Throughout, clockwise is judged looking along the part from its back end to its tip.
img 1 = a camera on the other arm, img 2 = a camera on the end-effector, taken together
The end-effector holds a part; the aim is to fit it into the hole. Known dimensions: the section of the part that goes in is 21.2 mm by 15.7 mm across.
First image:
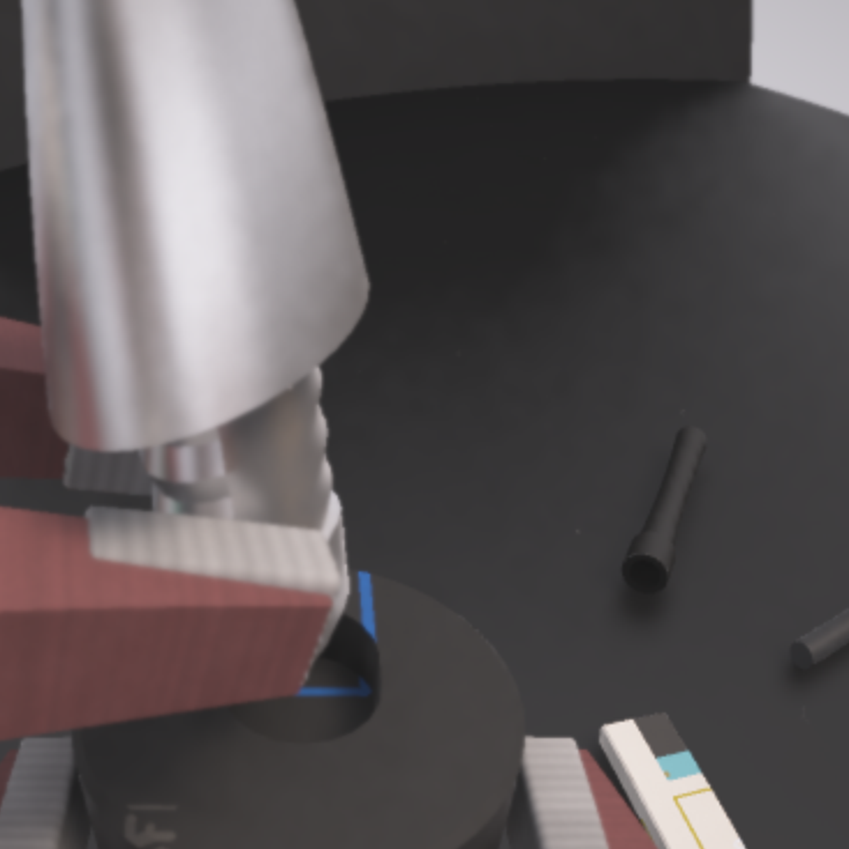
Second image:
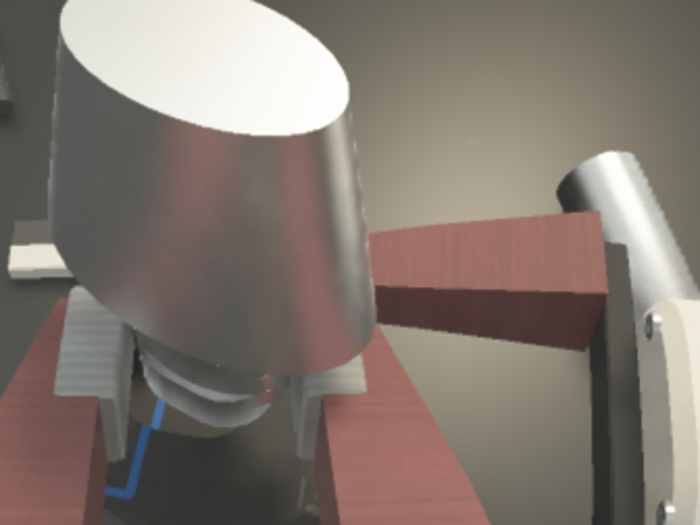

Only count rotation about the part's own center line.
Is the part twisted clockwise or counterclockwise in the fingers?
clockwise
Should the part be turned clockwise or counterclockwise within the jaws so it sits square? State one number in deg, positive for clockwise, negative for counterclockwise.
-30.7
